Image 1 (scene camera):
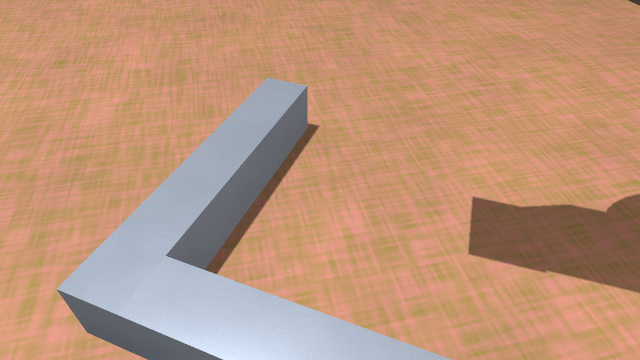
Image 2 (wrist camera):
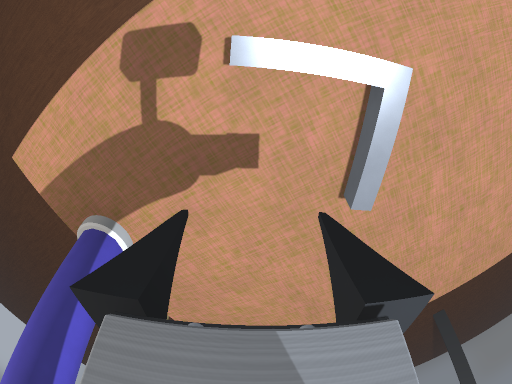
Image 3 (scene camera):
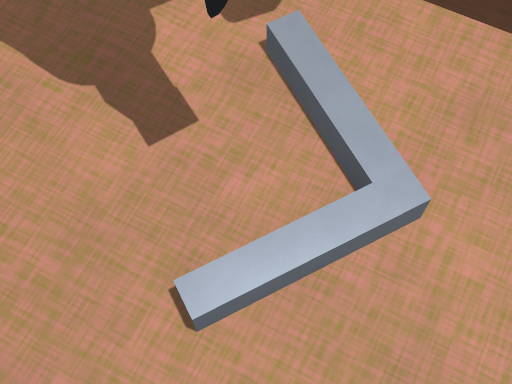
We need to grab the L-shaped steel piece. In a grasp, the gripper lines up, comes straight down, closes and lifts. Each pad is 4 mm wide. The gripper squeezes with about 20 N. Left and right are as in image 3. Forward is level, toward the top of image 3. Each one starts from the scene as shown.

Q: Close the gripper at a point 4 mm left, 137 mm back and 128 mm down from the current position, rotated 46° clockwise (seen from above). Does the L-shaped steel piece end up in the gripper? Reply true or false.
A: false

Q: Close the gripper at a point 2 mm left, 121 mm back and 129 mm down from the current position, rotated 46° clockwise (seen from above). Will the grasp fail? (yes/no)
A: yes

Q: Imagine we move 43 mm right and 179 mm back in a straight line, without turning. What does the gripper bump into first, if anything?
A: Nothing

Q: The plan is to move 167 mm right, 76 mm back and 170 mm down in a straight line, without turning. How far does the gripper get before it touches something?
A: About 163 mm
